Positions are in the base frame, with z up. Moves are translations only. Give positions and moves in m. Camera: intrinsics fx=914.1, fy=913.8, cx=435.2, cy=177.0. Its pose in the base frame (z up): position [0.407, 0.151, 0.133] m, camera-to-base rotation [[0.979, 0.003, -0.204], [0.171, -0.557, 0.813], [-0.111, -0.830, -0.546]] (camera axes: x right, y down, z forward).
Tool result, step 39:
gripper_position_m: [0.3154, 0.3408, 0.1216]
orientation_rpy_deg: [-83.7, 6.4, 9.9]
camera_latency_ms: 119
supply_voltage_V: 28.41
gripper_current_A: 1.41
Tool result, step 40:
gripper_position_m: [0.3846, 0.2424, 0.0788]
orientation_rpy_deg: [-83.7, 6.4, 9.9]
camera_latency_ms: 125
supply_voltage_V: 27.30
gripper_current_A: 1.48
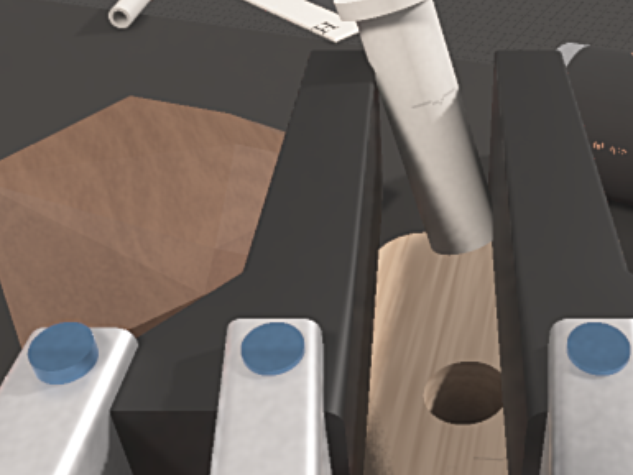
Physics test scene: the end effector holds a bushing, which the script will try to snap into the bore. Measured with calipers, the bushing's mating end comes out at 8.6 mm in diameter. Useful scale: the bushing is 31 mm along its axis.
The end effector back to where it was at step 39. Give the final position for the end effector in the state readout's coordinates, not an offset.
[0.3154, 0.3408, 0.1216]
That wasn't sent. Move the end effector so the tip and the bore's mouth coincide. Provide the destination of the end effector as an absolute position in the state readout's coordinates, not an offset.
[0.3848, 0.2318, 0.0637]
